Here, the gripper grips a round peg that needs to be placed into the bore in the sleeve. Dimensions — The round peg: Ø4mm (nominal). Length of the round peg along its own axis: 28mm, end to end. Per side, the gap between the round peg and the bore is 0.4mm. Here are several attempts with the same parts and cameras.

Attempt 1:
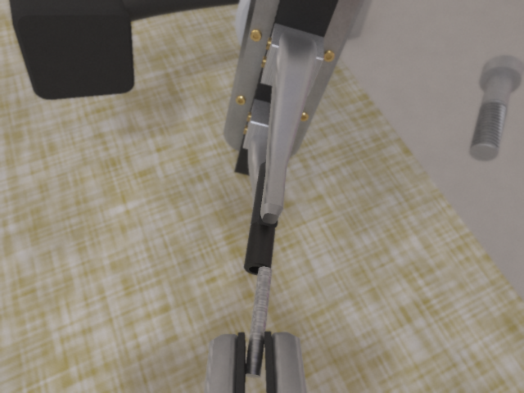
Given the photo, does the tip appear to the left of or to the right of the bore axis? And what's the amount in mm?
2 mm right
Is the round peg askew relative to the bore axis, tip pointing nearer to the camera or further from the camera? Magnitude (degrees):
0 deg
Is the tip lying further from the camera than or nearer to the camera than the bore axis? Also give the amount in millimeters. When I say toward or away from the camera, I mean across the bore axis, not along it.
3 mm nearer
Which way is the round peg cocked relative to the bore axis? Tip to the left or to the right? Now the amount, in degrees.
0 deg
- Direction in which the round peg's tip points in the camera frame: [0.12, -0.80, 0.59]

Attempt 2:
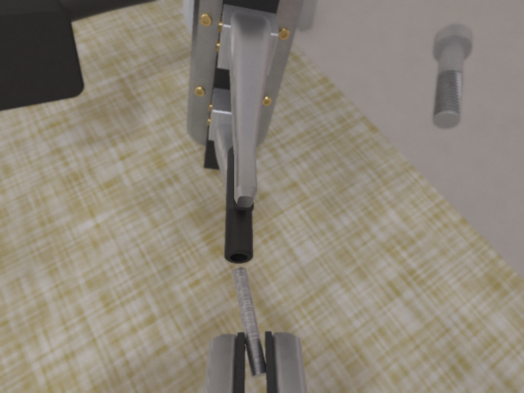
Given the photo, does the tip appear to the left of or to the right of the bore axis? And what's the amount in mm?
0 mm
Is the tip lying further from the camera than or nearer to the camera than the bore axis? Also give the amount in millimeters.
4 mm further
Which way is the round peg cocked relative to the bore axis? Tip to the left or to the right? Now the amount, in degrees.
10 deg left
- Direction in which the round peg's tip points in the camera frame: [-0.21, -0.79, 0.58]

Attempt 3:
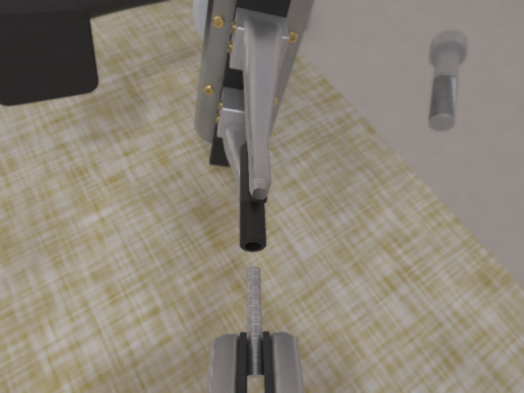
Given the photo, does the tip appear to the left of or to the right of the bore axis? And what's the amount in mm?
0 mm
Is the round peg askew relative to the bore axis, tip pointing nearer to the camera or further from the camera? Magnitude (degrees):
0 deg
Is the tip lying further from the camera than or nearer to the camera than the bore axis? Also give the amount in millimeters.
0 mm
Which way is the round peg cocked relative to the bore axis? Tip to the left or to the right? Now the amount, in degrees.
0 deg
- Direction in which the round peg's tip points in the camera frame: [-0.03, -0.80, 0.60]

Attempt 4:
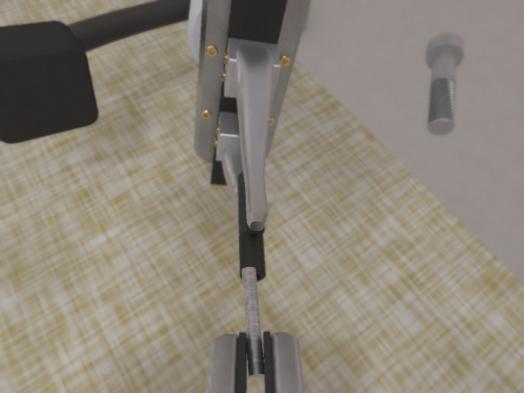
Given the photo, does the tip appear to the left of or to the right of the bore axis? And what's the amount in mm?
1 mm left
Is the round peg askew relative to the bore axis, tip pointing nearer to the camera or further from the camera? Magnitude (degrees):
0 deg
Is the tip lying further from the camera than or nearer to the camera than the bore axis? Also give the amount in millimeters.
9 mm nearer
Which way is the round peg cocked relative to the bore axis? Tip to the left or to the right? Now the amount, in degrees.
2 deg left
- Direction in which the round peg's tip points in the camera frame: [-0.09, -0.80, 0.60]

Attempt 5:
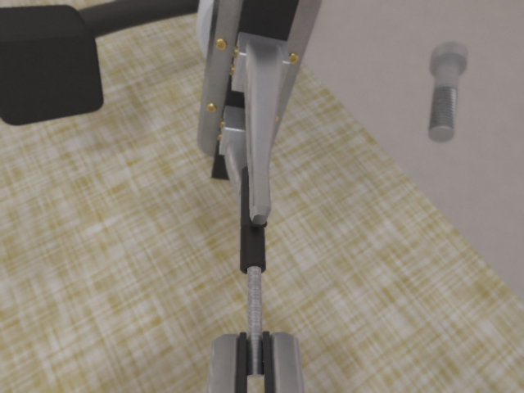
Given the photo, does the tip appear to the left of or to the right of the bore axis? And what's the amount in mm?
0 mm
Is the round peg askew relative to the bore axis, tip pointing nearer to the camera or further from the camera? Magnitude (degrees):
0 deg
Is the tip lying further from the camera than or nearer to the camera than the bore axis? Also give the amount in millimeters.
8 mm nearer
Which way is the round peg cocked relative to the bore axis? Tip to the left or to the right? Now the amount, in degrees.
0 deg
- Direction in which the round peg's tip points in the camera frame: [-0.02, -0.80, 0.60]

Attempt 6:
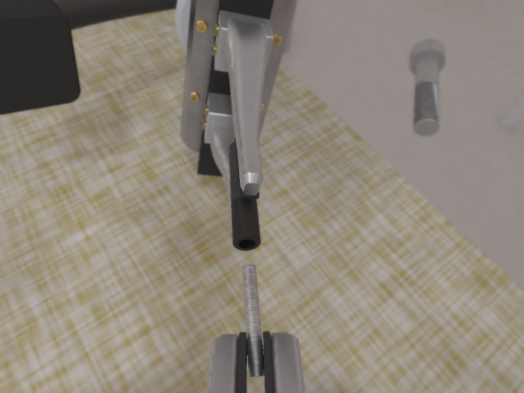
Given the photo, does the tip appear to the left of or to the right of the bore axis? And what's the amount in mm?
0 mm
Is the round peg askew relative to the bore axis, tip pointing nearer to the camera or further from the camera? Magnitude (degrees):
11 deg nearer
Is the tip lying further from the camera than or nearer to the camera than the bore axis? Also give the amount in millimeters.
3 mm further
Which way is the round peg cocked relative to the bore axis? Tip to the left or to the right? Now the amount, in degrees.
0 deg
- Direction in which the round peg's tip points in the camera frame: [-0.09, -0.87, 0.48]

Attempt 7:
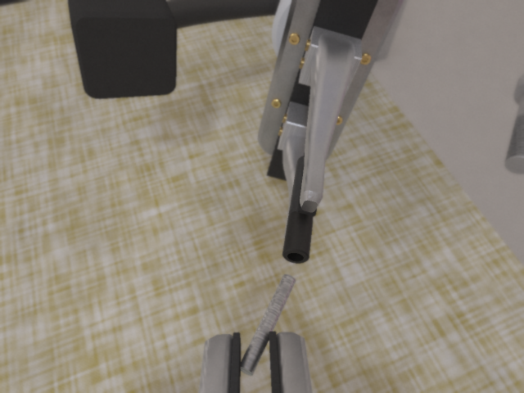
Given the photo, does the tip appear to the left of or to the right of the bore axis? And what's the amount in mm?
1 mm left
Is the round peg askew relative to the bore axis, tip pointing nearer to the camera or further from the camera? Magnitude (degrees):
4 deg further
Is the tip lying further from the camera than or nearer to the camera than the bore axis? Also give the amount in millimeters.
1 mm further
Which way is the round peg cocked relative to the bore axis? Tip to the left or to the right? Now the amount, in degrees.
15 deg right
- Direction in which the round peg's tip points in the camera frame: [0.42, -0.66, 0.62]

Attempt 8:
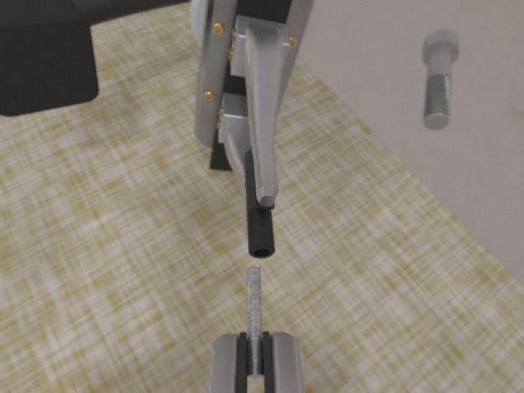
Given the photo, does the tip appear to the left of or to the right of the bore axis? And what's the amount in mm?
3 mm left
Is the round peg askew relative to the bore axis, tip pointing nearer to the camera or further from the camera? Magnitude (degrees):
0 deg
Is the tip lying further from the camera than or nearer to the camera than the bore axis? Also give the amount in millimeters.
3 mm nearer
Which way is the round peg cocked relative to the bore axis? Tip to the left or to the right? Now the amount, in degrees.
2 deg right
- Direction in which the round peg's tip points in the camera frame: [-0.03, -0.80, 0.60]
